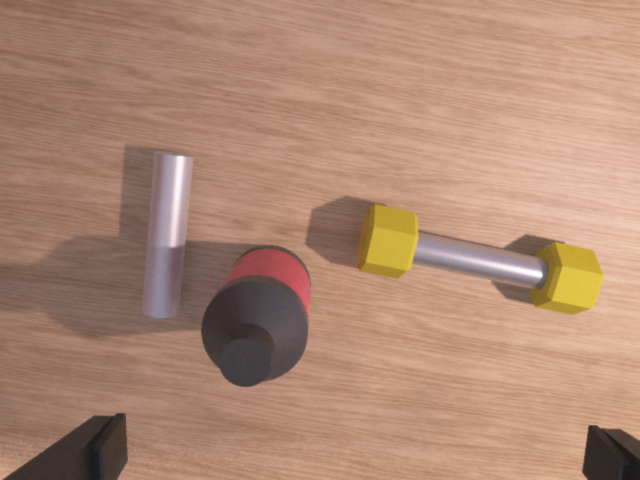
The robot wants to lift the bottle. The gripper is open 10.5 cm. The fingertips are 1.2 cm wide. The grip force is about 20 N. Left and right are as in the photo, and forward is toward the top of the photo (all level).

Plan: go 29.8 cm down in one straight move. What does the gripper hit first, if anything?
The dumbbell
